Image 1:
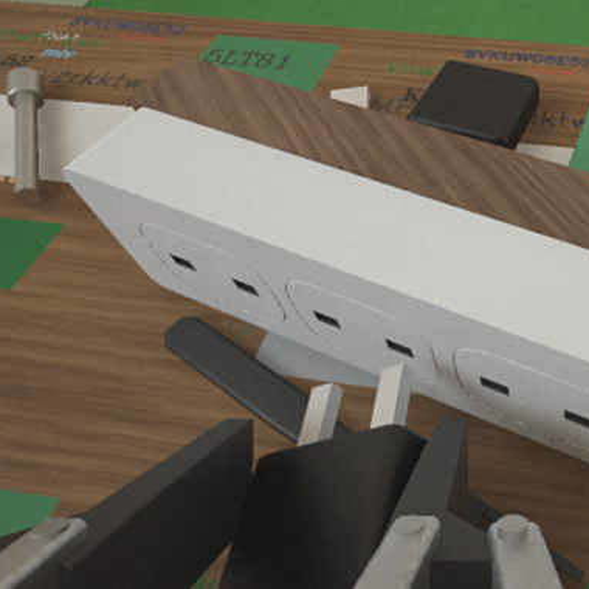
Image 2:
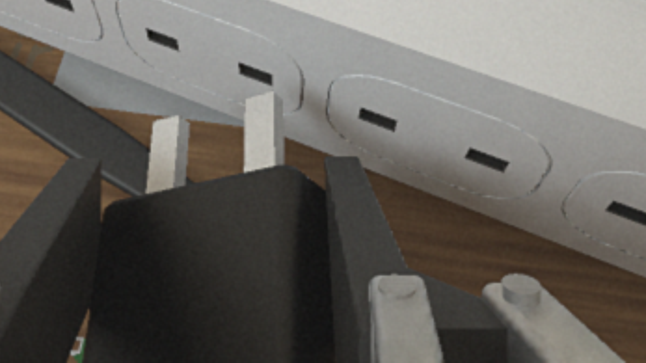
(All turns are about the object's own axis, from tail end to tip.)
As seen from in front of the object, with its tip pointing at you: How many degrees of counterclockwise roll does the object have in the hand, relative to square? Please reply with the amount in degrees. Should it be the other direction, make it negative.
-28
